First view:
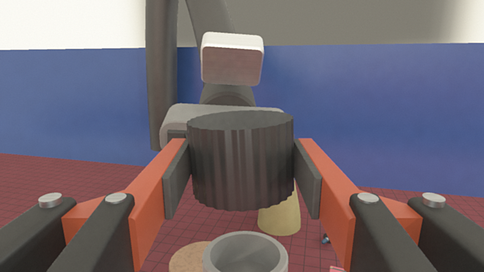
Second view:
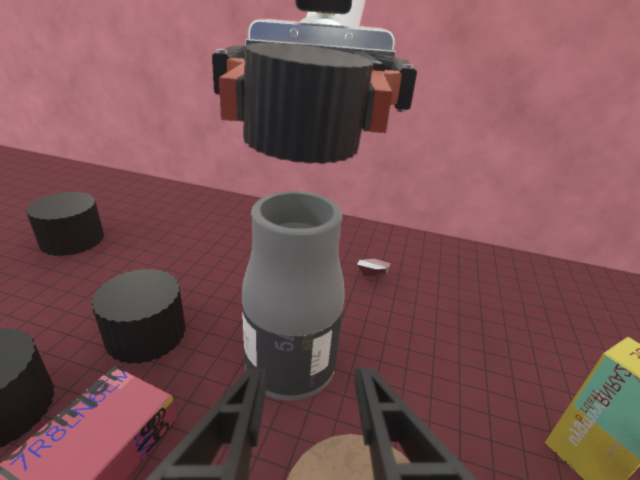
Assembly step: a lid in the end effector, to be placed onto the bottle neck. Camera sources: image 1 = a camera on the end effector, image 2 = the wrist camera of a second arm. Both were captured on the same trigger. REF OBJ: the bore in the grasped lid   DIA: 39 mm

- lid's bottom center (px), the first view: [243, 187]
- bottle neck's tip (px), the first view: [245, 253]
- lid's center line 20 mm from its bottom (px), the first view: [241, 142]
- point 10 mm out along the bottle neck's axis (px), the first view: [245, 233]
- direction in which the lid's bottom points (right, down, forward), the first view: [0.05, 0.97, 0.24]
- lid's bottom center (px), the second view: [301, 141]
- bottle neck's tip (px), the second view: [297, 209]
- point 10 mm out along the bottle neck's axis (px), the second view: [298, 188]
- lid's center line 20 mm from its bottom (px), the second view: [306, 85]
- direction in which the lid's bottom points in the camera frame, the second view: [-0.12, 0.84, 0.53]
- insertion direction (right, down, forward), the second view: [-0.07, 0.84, 0.53]
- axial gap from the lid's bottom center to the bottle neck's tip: 30 mm
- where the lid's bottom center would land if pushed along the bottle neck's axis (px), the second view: [298, 212]
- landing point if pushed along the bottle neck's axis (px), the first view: [243, 249]
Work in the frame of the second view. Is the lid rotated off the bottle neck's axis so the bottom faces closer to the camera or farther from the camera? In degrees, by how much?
0°
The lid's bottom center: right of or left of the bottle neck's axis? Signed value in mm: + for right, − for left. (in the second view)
0
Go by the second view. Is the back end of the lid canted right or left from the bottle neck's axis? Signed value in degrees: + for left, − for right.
-3
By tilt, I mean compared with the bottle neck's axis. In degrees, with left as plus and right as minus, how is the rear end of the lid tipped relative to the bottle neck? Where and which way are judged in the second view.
-3°
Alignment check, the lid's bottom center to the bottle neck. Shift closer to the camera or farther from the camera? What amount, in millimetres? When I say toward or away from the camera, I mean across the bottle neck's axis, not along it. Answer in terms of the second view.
3 mm farther
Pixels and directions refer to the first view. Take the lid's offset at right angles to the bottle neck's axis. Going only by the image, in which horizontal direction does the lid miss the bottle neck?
Leftward
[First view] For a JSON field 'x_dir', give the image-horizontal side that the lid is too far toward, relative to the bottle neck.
left
